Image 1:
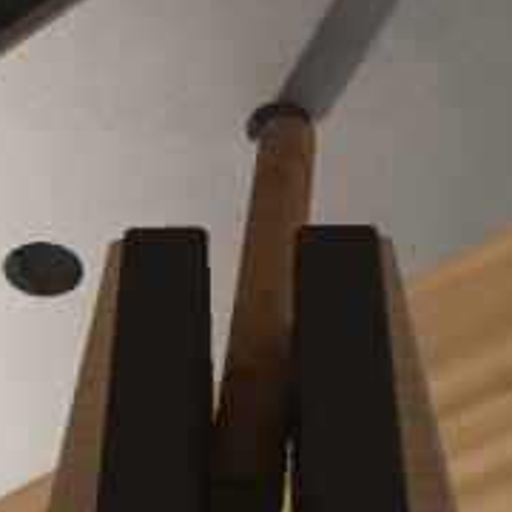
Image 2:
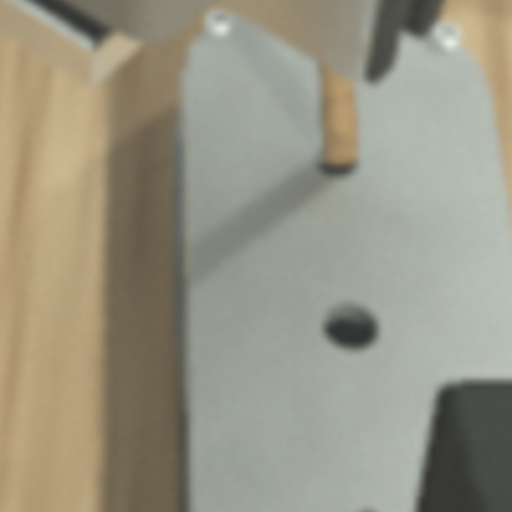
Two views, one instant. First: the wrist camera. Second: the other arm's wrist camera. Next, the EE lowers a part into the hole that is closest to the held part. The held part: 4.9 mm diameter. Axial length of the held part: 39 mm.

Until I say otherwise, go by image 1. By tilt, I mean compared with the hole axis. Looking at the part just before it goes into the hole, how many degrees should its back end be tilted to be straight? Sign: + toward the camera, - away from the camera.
-8°
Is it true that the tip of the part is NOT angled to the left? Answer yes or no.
yes
